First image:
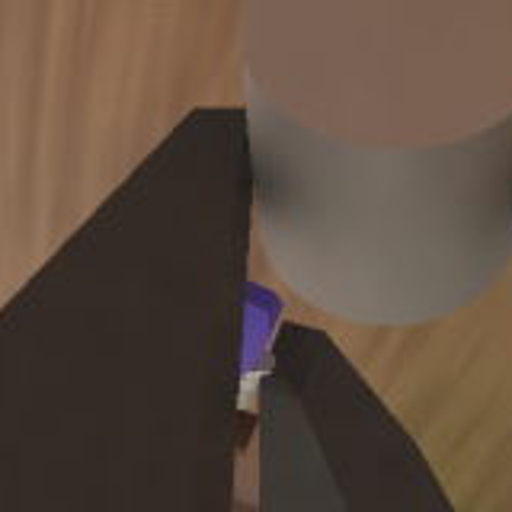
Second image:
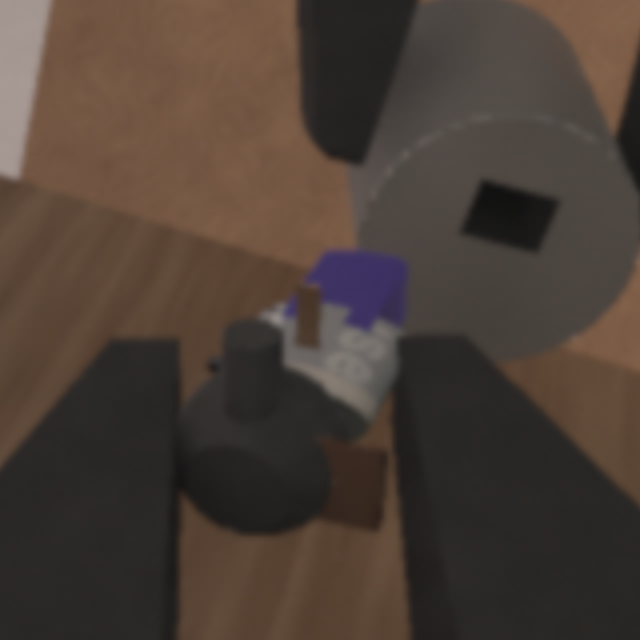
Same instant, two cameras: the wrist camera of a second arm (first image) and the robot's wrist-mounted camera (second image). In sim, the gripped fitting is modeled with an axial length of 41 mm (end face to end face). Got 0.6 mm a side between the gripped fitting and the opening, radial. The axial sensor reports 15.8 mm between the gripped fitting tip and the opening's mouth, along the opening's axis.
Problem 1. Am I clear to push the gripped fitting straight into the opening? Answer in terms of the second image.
Not yet. Tilt the gripped fitting's back end 19° right and 10° farther from the camera, pivoting on its tip. Twist it 17° clockwise, as seen from its back end. Move the gripped fitting 15 mm right and 7 mm farther from the camera. Then guide it straight in.
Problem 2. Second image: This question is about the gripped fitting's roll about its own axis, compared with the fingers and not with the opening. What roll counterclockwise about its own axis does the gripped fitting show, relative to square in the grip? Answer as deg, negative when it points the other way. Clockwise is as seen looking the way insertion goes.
-1
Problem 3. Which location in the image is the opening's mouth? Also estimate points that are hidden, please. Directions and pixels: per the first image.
[385, 238]
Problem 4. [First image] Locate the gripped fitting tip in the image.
[257, 295]
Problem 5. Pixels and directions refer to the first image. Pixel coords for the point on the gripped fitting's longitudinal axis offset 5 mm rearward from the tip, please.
[246, 312]
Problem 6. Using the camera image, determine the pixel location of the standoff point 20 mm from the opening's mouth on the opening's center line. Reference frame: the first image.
[382, 321]
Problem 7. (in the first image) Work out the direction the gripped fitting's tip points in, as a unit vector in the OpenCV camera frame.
[0.36, -0.60, -0.72]
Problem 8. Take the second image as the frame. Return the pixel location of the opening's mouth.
[510, 217]
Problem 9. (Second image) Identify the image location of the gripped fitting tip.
[376, 268]
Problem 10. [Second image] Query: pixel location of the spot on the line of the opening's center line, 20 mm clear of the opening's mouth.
[538, 316]
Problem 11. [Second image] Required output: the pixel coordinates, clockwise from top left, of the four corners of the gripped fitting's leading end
[354, 249], [398, 256], [397, 286], [353, 279]
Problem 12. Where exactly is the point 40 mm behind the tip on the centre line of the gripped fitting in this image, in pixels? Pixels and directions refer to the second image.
[241, 480]
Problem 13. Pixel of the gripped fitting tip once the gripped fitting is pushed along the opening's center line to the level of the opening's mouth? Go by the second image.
[364, 191]
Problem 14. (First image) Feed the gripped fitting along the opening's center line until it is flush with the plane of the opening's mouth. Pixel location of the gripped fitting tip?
[250, 228]
